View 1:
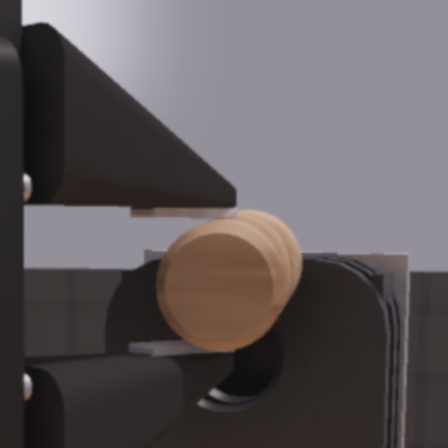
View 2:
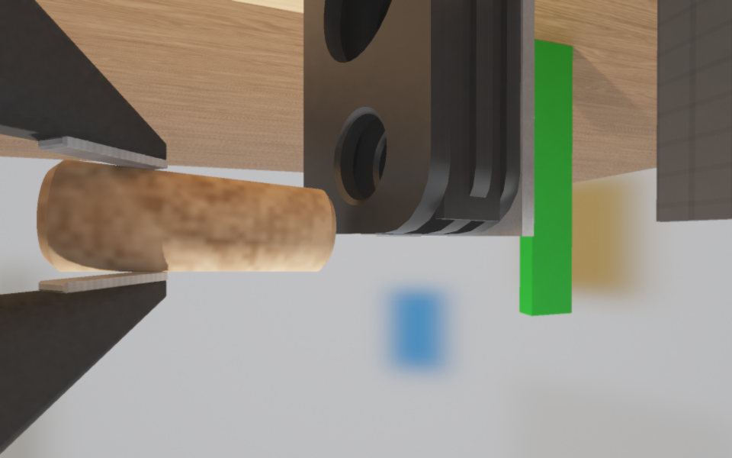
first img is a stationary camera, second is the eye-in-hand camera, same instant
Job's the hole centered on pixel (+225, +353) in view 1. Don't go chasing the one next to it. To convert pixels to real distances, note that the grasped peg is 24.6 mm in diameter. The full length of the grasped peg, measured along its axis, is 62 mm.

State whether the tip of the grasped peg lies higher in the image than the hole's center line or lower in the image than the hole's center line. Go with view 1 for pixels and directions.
higher
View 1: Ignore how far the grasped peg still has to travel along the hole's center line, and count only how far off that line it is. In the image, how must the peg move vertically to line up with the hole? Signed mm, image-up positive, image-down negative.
-21.9 mm
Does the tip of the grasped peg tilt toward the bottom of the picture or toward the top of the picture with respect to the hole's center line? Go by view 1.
up
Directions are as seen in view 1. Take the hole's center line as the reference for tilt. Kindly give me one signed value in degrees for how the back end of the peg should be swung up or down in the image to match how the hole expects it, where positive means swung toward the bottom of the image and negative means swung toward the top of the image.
-3°
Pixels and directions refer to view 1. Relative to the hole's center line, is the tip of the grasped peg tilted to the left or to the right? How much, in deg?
7° left
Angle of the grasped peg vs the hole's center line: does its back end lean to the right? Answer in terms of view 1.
yes
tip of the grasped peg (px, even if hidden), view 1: [249, 262]
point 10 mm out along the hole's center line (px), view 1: [215, 357]
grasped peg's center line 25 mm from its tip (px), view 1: [238, 271]
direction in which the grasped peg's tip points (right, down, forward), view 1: [0.15, -0.17, 0.97]
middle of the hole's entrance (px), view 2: [357, 157]
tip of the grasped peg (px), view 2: [323, 230]
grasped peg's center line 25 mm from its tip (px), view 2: [235, 225]
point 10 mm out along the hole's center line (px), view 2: [327, 152]
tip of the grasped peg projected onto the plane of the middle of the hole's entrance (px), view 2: [344, 231]
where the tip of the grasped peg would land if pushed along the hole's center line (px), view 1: [256, 262]
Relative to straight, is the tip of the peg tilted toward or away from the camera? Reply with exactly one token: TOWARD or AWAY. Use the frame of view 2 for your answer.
TOWARD
